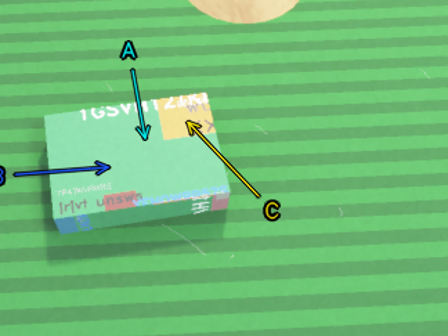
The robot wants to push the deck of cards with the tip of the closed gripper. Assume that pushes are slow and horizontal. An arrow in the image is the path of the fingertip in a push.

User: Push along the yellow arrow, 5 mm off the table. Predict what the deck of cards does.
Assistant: It slides, and turns counterclockwise by about 20° (seen from above).
